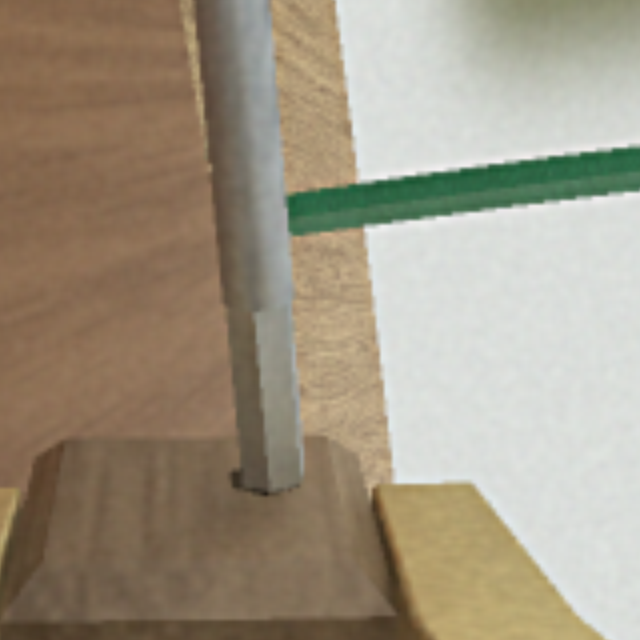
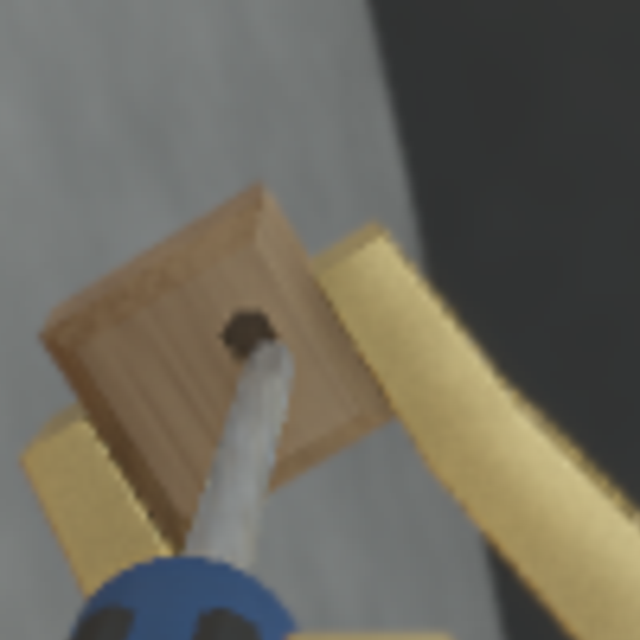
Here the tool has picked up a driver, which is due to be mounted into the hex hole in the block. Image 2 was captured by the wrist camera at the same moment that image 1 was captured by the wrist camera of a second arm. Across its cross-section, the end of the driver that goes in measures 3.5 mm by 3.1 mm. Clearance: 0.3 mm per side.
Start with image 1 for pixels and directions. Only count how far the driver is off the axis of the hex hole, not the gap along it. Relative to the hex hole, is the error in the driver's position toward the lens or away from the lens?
Toward the lens
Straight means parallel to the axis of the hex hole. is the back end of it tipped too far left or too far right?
left
